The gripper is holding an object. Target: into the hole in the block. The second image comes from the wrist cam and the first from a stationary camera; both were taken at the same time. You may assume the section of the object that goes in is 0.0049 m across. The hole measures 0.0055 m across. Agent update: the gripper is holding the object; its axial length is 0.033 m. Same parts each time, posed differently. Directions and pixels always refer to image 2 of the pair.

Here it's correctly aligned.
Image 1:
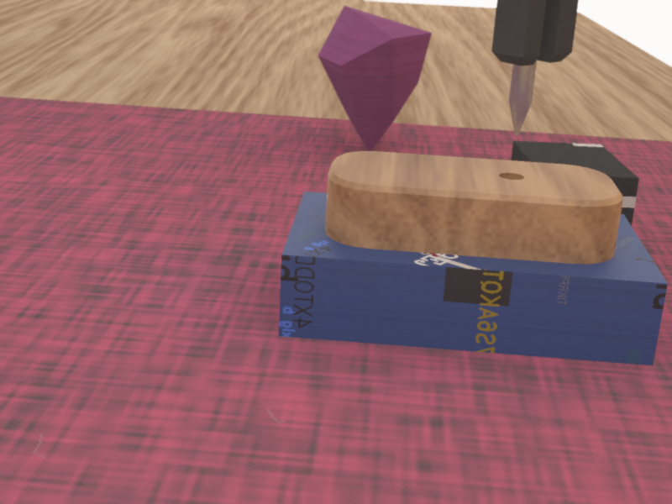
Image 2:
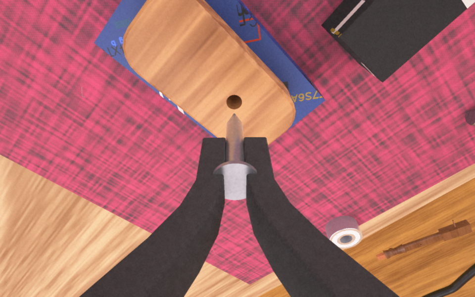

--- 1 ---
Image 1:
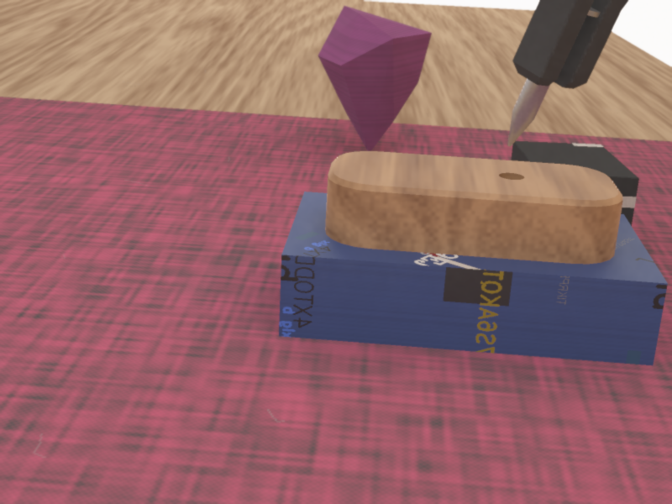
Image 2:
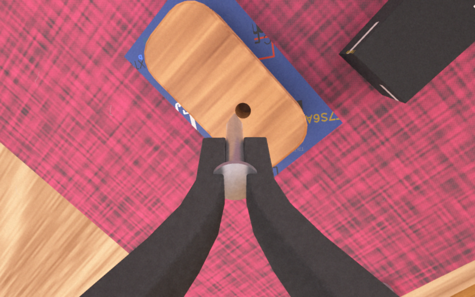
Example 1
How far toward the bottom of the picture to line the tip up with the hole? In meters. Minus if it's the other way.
0.000
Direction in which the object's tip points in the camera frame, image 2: [-0.02, -0.57, 0.82]
